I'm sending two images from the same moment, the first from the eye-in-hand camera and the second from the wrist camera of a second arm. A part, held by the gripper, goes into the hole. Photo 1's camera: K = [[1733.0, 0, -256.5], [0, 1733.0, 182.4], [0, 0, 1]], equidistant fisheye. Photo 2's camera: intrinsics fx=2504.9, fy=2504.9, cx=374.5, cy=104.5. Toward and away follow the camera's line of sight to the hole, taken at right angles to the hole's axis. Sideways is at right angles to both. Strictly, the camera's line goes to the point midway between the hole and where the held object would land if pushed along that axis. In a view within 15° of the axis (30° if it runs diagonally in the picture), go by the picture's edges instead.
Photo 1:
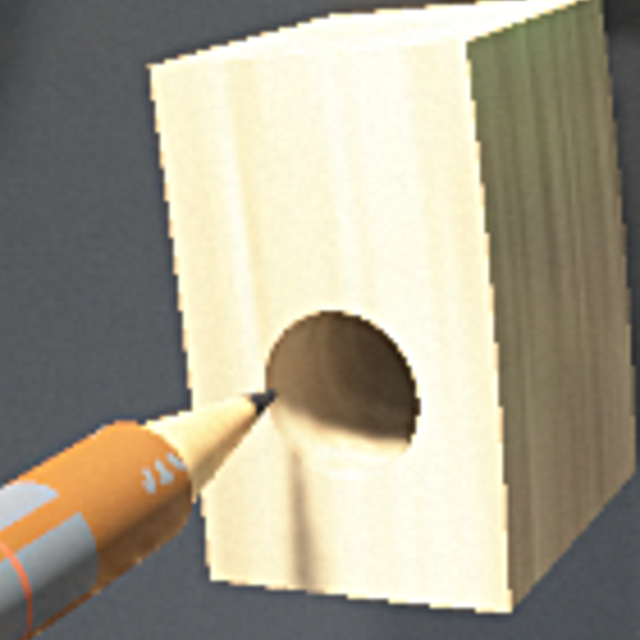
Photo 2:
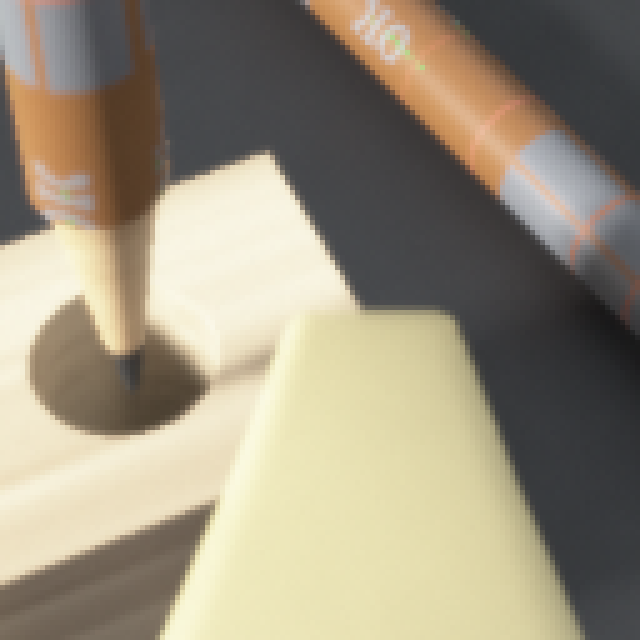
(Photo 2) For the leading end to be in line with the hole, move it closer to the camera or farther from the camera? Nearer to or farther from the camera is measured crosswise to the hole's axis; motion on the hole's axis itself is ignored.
Farther
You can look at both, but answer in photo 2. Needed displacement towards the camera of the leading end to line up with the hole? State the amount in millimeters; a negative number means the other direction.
-5.3
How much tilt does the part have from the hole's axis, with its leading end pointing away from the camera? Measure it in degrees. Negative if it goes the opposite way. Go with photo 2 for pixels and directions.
-2
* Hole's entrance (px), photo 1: [340, 396]
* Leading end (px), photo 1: [271, 393]
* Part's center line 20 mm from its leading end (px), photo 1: [159, 468]
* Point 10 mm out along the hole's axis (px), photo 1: [287, 431]
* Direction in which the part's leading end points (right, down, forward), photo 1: [0.68, -0.20, 0.70]
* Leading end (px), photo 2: [132, 386]
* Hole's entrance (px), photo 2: [124, 357]
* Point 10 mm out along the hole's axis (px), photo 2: [112, 279]
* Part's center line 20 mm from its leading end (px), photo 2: [105, 213]
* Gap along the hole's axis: 3.1 mm
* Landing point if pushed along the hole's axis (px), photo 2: [136, 409]
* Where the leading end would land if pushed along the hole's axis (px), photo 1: [288, 383]
